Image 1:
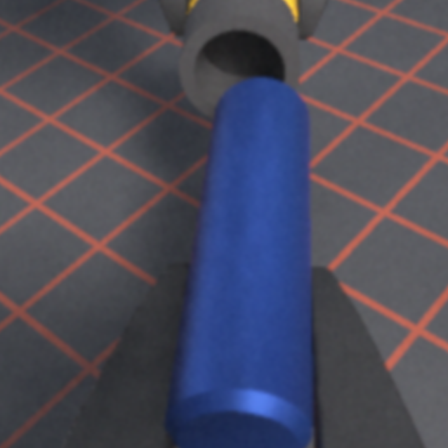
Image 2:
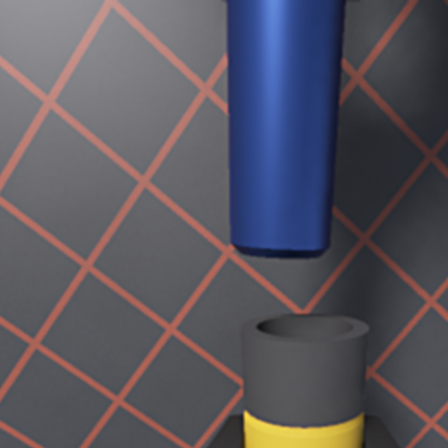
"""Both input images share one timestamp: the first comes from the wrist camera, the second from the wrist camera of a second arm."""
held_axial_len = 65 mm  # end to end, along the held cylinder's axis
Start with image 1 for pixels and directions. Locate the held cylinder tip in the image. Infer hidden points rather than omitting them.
[262, 116]
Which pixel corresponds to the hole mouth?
[239, 73]
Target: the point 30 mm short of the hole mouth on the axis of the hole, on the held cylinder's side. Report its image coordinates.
[235, 173]
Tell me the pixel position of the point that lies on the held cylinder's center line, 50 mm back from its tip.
[245, 338]
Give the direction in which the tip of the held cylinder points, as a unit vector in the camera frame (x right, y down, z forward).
[0.05, -0.73, 0.68]
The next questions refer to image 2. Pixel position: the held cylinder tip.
[280, 254]
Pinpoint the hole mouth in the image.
[304, 326]
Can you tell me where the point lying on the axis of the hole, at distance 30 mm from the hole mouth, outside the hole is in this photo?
[306, 127]
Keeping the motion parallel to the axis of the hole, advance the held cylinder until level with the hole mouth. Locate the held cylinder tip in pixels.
[281, 324]
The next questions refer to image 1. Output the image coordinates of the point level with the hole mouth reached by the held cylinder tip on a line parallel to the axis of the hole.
[262, 81]
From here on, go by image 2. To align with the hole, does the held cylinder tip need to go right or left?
Right
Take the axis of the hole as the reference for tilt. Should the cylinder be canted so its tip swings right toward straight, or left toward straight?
Right
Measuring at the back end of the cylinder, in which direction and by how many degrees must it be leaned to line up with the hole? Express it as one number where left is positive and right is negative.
+2°
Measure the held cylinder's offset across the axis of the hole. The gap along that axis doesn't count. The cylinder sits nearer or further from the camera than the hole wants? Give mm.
Further, 1.6 mm.
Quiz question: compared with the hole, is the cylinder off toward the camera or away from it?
Away from it
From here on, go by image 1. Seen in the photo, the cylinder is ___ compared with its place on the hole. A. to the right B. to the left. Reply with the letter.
A
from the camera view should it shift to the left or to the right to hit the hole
to the left
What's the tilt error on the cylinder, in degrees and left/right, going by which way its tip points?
2° right
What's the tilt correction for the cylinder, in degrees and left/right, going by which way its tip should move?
2° left
